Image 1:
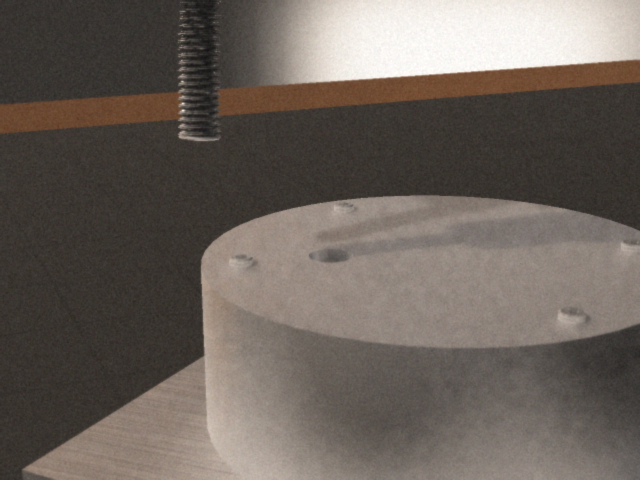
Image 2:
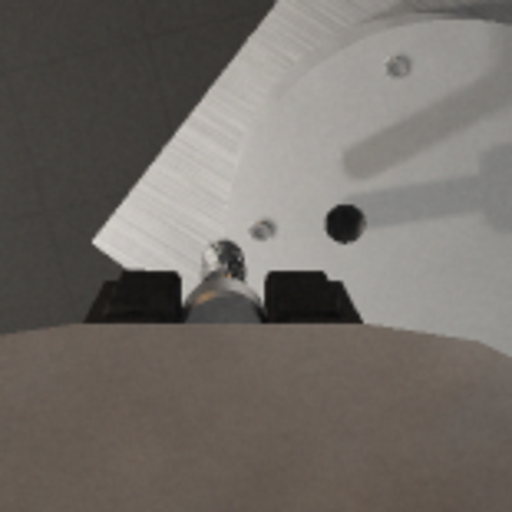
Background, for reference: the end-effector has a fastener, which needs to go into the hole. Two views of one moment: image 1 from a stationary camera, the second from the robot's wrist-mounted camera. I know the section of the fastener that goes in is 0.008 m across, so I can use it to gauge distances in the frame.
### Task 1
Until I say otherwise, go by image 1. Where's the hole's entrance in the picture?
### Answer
(330, 255)
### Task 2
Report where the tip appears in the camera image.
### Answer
(199, 138)
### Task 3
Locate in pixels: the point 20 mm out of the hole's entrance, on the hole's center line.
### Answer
(330, 154)
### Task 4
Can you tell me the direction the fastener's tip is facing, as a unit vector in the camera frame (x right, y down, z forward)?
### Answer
[-0.02, 0.98, 0.21]
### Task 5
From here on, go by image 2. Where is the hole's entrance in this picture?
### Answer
(345, 224)
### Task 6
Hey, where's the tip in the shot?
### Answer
(223, 259)
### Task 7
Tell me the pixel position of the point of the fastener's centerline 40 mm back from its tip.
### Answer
(223, 322)
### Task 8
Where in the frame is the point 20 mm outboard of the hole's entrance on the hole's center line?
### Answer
(354, 251)
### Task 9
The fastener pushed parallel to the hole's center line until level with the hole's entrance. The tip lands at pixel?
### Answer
(227, 225)
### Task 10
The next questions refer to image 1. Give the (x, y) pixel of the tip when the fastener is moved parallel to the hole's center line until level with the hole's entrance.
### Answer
(204, 263)
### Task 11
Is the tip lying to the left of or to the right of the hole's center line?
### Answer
left
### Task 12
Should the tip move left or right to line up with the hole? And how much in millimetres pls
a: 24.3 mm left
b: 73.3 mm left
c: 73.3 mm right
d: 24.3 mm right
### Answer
d
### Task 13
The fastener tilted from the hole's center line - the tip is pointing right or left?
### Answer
left
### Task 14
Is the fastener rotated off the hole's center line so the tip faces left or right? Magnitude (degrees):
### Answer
left, 1.8°
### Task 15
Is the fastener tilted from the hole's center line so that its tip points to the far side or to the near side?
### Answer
near side
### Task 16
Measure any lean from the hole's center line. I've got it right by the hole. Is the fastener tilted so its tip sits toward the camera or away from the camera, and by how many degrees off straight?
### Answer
Tip toward the camera, 4.8°
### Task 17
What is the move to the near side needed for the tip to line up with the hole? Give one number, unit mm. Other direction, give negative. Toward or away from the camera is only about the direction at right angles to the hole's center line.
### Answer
-3.4
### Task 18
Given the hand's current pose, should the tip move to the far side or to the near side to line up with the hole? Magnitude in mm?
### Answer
far side, 3.4 mm
